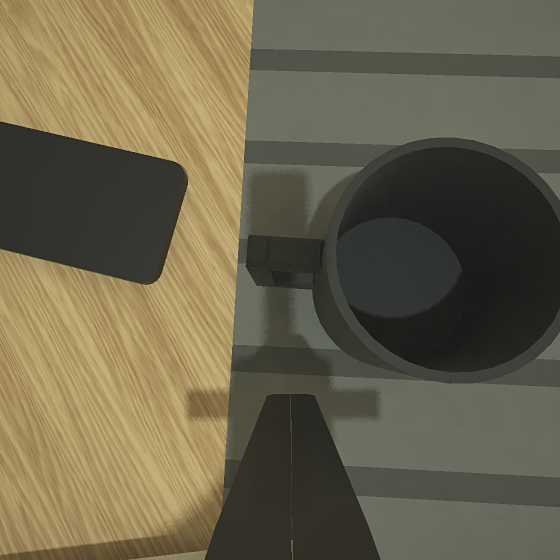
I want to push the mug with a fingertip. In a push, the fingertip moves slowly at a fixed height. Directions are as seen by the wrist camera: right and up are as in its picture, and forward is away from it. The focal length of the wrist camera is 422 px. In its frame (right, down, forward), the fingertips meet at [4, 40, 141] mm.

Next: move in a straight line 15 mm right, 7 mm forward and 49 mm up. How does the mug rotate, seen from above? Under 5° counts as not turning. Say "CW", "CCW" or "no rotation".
CW

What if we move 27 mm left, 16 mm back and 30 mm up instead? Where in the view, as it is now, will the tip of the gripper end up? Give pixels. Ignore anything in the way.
[200, 313]

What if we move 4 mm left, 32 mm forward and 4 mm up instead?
[279, 367]

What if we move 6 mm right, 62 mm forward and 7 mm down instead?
[300, 376]

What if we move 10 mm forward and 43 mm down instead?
[290, 512]

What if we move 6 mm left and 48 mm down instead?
[274, 544]

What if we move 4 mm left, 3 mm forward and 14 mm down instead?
[280, 436]

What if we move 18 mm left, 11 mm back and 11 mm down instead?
[231, 445]

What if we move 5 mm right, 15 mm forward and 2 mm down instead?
[301, 393]
